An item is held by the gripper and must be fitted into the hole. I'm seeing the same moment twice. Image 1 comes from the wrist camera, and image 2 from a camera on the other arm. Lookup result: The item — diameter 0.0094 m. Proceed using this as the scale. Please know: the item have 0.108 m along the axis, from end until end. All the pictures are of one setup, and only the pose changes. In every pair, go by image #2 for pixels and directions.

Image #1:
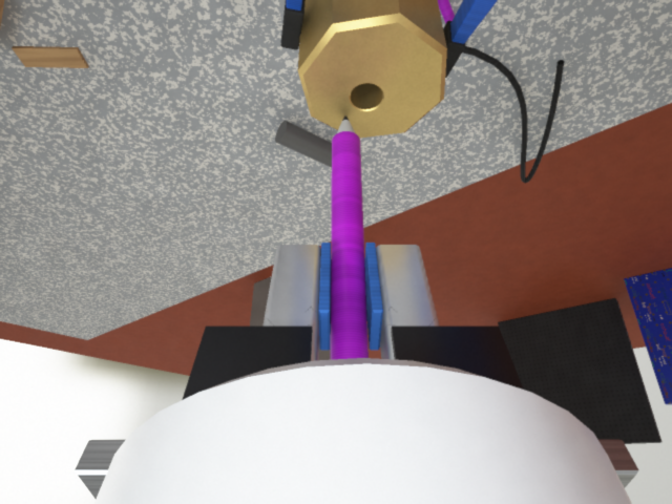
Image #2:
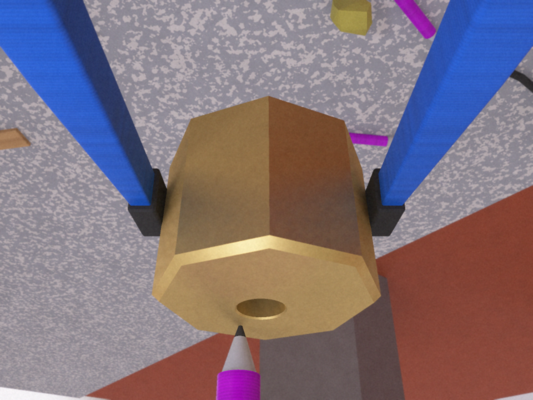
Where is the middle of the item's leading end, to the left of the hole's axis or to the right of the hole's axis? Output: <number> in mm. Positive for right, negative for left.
-4.6

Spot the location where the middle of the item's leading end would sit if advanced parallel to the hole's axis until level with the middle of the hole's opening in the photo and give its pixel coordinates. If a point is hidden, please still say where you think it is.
[240, 325]

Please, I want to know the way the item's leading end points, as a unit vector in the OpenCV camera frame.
[0.00, -0.81, 0.58]

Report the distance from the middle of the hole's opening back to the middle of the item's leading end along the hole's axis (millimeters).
0.1 mm

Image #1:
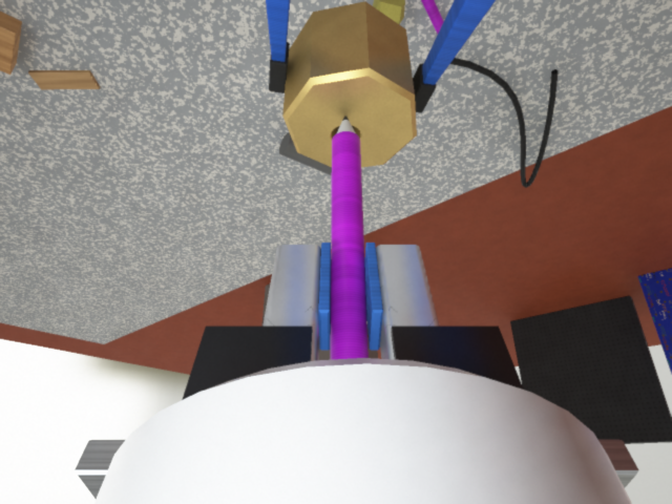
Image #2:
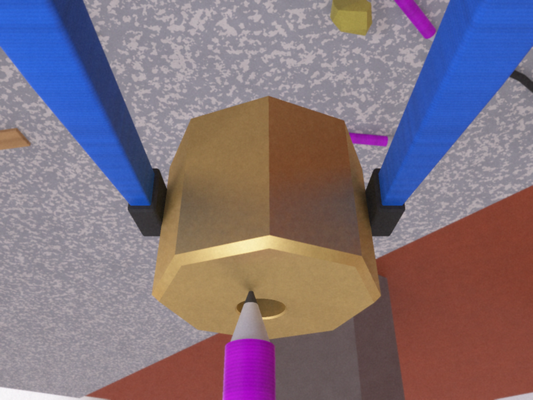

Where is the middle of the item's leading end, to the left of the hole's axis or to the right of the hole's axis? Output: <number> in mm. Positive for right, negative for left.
-2.1

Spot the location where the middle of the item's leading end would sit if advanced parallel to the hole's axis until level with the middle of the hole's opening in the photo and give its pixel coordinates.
[251, 291]

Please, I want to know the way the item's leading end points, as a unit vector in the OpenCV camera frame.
[0.00, -0.81, 0.58]

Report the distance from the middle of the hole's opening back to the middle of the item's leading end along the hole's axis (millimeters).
0.1 mm

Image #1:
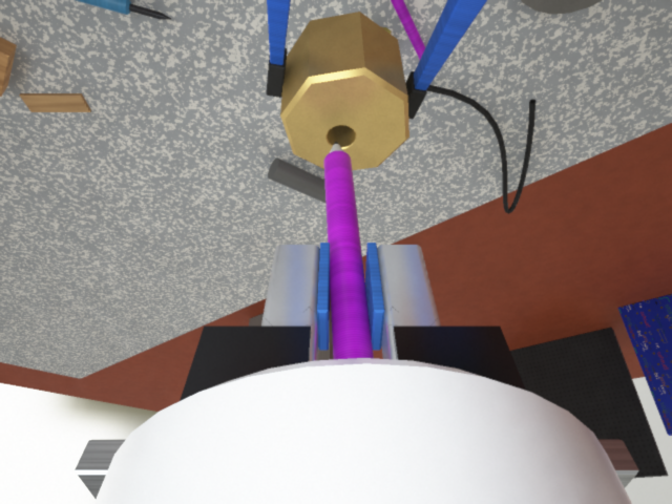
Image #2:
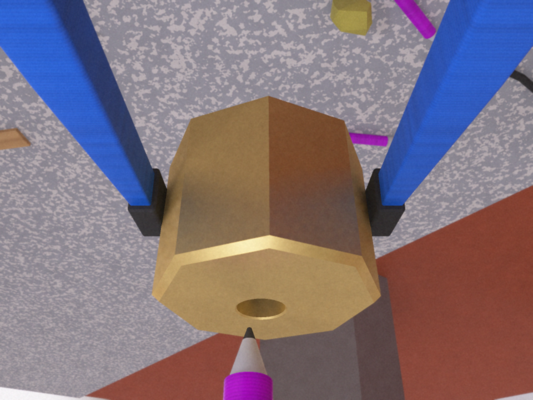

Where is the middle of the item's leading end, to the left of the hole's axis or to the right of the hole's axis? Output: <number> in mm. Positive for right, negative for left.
-2.4

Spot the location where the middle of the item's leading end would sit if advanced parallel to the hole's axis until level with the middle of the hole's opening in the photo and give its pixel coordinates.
[249, 307]

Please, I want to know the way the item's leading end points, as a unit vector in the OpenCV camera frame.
[-0.01, -0.74, 0.68]

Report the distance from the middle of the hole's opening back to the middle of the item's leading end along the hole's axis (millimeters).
4.7 mm

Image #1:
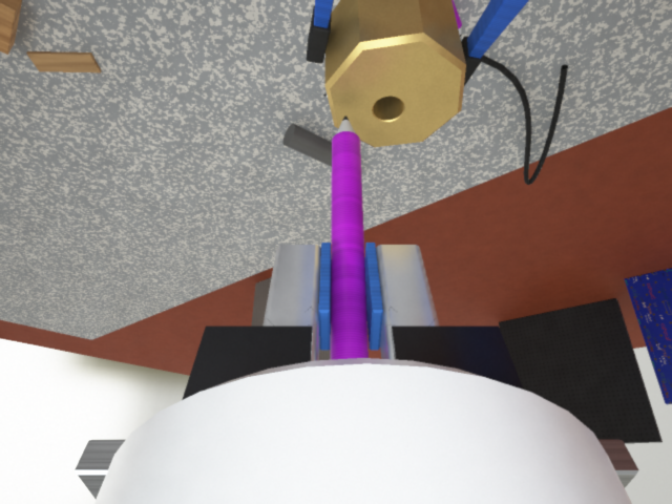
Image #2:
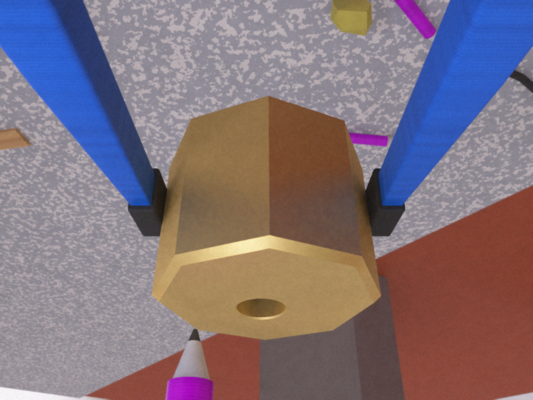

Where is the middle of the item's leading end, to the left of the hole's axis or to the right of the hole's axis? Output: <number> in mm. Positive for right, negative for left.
-14.0

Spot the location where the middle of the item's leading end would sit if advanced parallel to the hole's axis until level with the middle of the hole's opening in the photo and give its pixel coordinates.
[196, 315]

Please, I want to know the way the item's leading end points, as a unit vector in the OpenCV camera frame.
[0.00, -0.81, 0.58]

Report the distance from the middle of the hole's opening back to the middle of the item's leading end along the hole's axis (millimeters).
3.2 mm

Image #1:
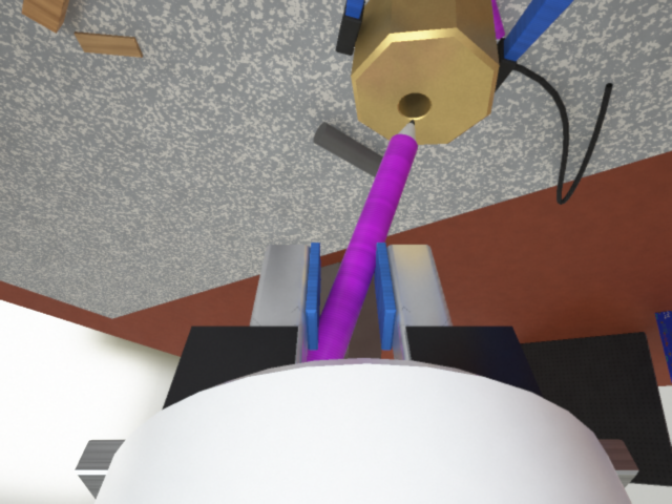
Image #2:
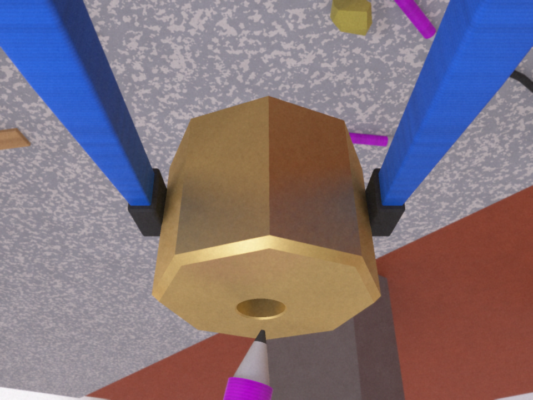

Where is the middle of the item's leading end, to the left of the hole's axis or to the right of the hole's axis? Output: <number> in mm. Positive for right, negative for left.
0.4

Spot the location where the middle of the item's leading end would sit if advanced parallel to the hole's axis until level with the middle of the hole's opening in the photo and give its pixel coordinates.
[263, 313]

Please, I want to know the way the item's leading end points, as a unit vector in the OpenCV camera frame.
[0.22, -0.84, 0.50]

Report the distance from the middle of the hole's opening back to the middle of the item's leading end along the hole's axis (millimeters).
3.8 mm
